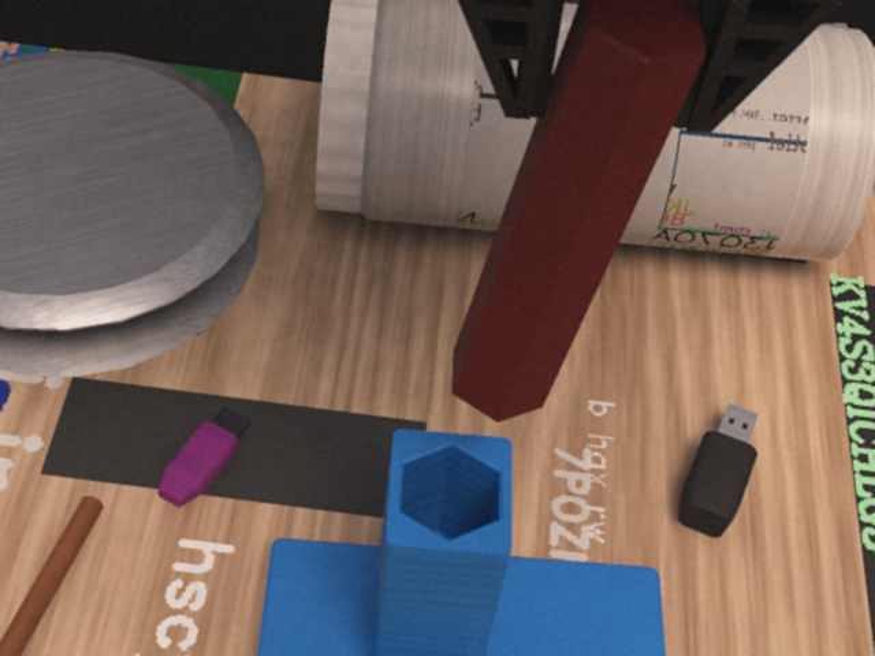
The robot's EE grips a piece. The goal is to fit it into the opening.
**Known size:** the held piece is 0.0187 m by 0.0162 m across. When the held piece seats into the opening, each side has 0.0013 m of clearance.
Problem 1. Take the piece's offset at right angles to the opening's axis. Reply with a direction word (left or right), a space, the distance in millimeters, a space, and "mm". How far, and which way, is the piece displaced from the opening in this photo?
right 5 mm
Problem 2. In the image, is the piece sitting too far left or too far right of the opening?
Right
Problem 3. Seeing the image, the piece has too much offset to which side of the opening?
The right
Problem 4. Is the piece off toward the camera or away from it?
away
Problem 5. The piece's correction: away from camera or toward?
Toward the camera.
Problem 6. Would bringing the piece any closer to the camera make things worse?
No
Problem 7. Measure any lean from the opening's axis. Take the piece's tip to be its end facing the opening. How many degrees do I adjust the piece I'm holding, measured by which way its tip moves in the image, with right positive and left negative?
7.0°
